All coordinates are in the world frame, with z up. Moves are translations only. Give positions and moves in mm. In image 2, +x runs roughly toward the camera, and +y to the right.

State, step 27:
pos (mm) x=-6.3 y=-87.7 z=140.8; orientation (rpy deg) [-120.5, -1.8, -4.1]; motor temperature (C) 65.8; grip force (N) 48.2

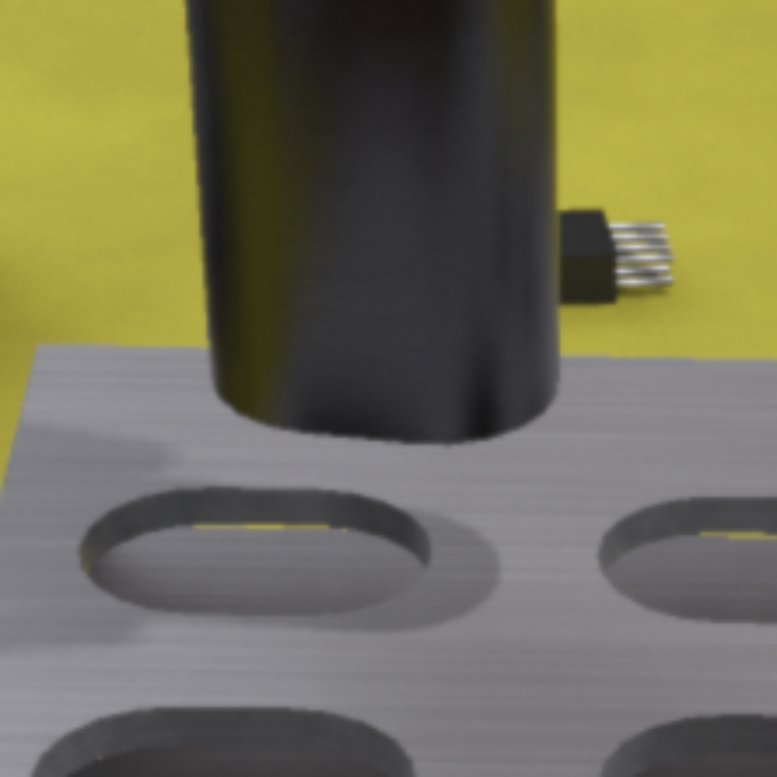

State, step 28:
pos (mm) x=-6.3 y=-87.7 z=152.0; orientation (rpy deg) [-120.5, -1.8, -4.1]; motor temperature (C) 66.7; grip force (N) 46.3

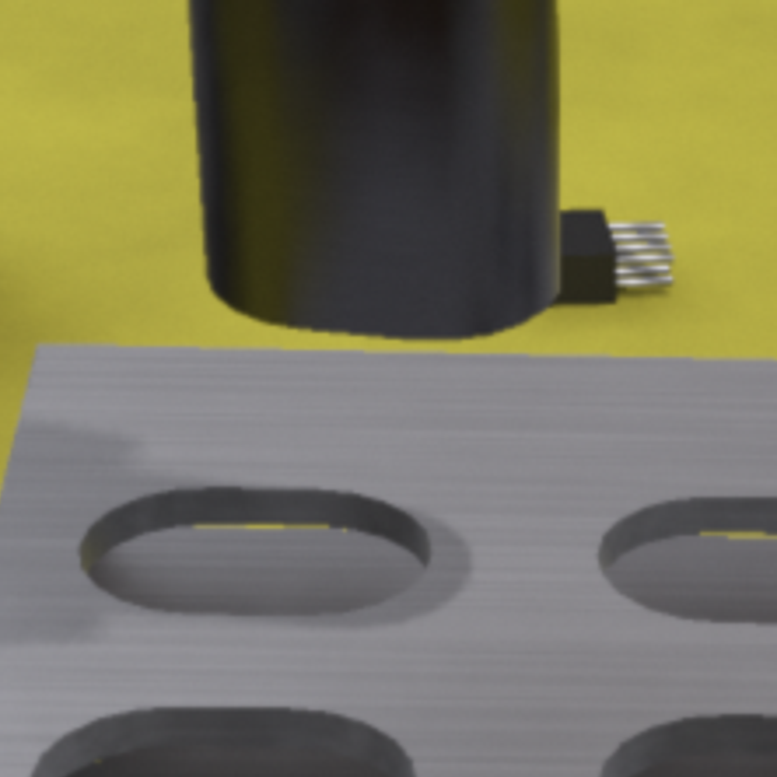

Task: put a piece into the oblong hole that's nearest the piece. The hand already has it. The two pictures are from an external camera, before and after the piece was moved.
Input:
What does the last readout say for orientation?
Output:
[-120.5, -1.8, -4.1]

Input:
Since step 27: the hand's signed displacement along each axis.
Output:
x=0.0 y=0.0 z=11.2

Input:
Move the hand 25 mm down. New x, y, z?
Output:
x=-6.3 y=-87.7 z=127.0
